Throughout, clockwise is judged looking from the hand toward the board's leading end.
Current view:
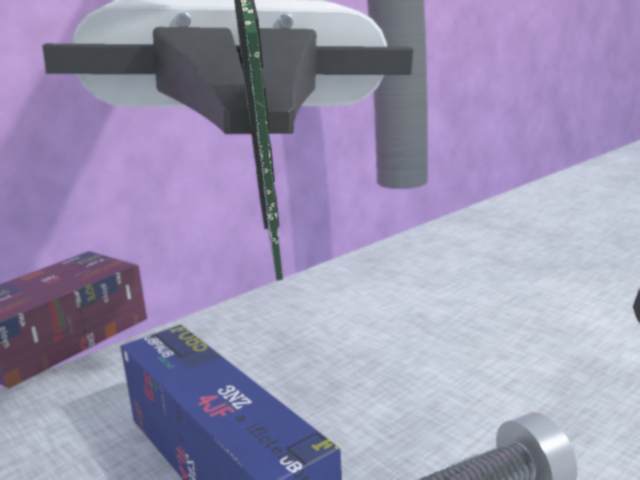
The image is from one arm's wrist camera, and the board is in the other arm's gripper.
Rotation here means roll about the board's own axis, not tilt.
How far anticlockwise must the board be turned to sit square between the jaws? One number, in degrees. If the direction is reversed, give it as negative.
7
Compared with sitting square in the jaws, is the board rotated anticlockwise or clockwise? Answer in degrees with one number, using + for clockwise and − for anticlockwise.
7
